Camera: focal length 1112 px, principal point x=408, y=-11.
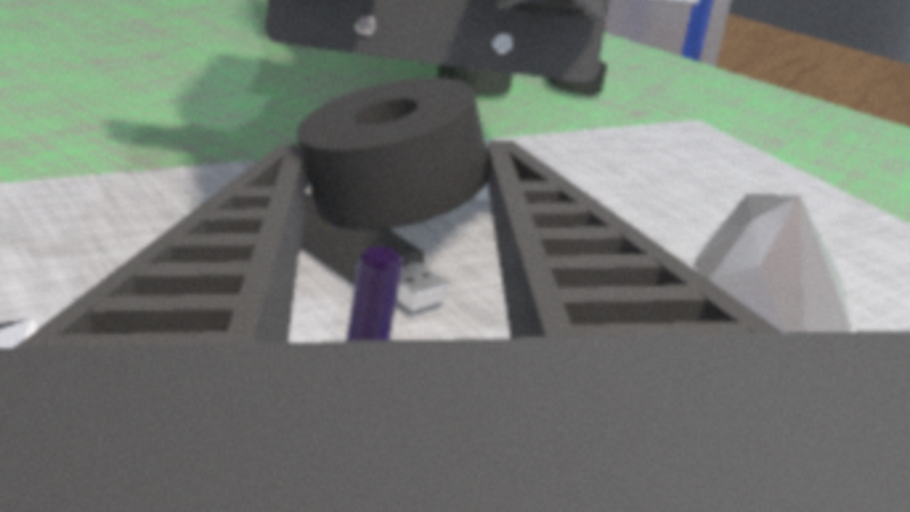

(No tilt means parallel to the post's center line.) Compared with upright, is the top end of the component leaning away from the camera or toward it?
toward
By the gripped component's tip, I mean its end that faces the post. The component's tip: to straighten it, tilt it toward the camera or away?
Toward, by 2°.
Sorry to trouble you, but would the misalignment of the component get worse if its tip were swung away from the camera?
Yes
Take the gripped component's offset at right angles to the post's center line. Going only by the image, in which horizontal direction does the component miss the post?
Rightward
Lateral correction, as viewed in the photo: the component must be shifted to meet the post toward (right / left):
Left
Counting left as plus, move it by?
1.3 mm
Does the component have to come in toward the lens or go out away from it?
out
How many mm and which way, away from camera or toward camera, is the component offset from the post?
8.7 mm toward the camera.
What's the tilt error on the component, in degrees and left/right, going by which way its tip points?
21° right
